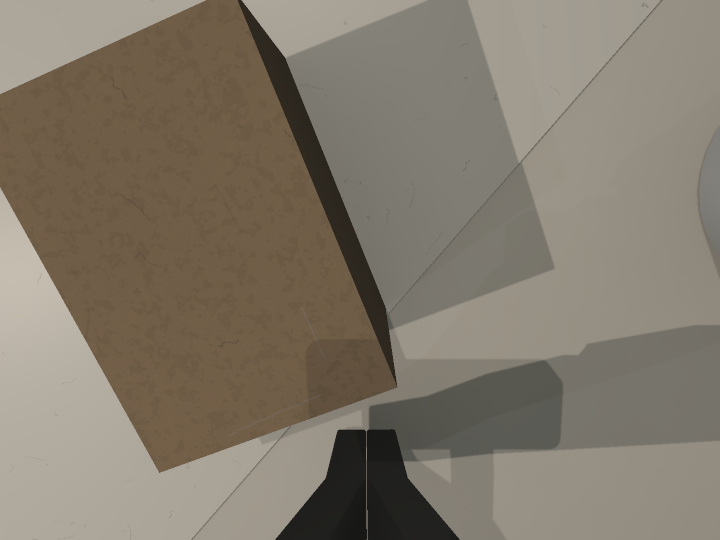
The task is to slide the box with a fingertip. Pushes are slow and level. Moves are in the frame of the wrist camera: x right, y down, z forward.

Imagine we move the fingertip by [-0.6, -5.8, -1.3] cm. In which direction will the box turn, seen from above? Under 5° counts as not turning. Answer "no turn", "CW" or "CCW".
CCW

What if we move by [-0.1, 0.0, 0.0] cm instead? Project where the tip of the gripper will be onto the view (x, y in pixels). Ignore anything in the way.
[364, 459]

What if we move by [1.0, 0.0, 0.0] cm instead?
[397, 459]

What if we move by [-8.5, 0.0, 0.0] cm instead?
[113, 459]

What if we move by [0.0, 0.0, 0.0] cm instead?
[365, 459]
